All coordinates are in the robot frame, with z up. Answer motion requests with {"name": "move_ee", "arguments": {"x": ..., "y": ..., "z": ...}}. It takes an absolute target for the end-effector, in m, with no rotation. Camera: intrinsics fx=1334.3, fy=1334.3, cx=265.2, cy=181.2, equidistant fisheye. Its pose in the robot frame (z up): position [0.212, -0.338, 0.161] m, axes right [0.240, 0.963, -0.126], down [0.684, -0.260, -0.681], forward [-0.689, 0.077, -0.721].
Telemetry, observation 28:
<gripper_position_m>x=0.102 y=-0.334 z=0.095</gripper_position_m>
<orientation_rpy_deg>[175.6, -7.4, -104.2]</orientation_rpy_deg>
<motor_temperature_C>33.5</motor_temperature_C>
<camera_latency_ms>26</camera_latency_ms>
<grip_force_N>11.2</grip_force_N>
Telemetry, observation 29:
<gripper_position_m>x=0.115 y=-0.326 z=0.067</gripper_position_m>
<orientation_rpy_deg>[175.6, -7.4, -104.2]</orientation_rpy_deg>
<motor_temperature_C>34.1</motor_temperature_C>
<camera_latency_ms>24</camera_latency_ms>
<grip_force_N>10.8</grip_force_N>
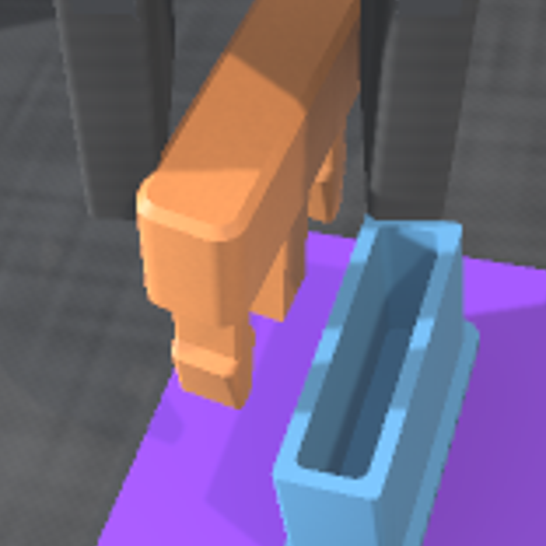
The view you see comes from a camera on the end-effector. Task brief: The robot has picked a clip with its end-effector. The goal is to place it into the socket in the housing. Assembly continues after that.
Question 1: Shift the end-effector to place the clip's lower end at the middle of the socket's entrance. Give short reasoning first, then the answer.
Now at x=0.115 y=-0.326 z=0.067
Move by x=0.010 y=0.010 z=-0.003
x: 0.115 + 0.010 = 0.125
y: -0.326 + 0.010 = -0.316
z: 0.067 - 0.003 = 0.064
=> {"name": "move_ee", "arguments": {"x": 0.125, "y": -0.316, "z": 0.064}}
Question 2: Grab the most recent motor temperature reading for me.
34.1 C
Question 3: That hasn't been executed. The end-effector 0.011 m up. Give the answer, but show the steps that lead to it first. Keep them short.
Now at x=0.115 y=-0.326 z=0.067
Move by x=0.000 y=0.000 z=0.011
x: 0.115 + 0.000 = 0.115
y: -0.326 + 0.000 = -0.326
z: 0.067 + 0.011 = 0.078
=> {"name": "move_ee", "arguments": {"x": 0.115, "y": -0.326, "z": 0.078}}
